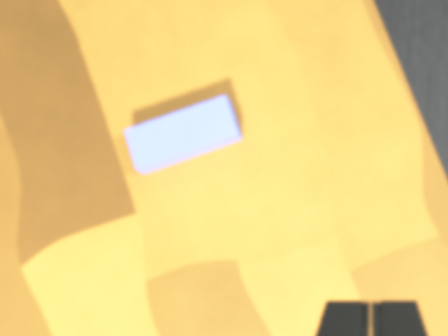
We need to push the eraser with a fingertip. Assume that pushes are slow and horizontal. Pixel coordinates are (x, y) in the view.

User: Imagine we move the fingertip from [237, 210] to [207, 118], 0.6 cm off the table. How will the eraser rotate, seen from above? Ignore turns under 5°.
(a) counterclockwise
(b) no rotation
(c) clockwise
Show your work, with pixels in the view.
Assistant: In the view, it goes mostly up.
The center of mass is at [184, 134].
The push's line passes right of the center of mass.
Pushing up, right of the center of mass, turns it counterclockwise.
Answer: a
